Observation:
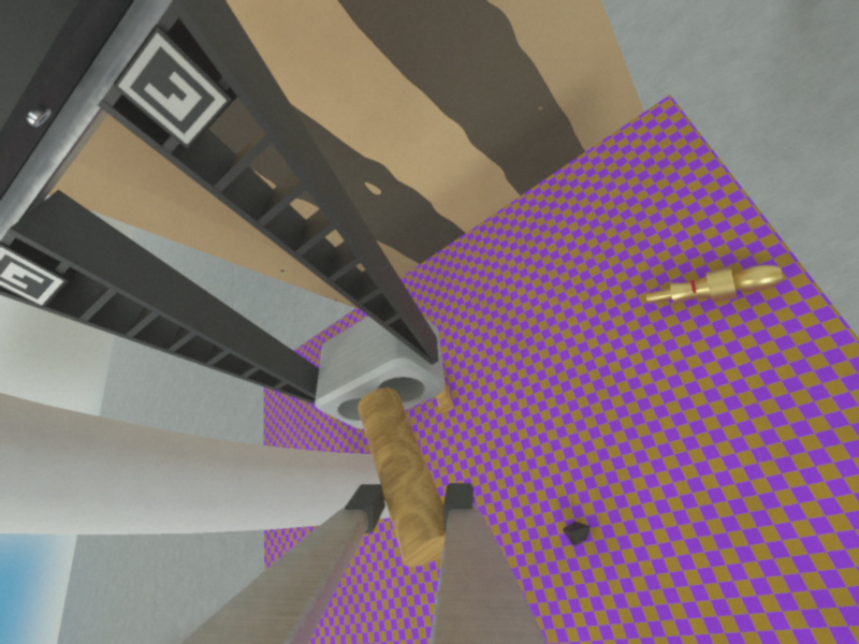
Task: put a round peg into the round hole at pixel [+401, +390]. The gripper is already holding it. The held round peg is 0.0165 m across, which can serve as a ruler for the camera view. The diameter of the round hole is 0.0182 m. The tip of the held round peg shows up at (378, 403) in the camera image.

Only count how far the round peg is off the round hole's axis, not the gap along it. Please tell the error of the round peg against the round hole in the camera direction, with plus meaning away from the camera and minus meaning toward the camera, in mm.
+3.0 mm

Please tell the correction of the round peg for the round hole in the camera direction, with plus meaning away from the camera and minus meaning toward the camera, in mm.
-3.0 mm

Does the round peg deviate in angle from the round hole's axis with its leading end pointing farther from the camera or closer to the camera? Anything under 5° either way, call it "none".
Farther

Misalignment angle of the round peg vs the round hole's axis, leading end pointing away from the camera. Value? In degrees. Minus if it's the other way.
8

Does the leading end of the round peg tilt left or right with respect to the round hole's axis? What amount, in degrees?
Left, 16°

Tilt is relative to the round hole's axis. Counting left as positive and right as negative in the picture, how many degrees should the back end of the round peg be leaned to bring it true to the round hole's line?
16°
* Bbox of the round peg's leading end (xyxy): [358, 388, 399, 417]
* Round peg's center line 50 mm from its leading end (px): (422, 527)
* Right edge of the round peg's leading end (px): (399, 397)
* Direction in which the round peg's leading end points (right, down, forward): [-0.35, -0.61, 0.71]
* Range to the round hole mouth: 16.3 cm
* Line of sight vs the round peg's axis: 52°
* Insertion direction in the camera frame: [-0.08, -0.74, 0.67]
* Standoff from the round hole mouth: 3.3 mm
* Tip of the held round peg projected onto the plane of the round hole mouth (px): (379, 395)
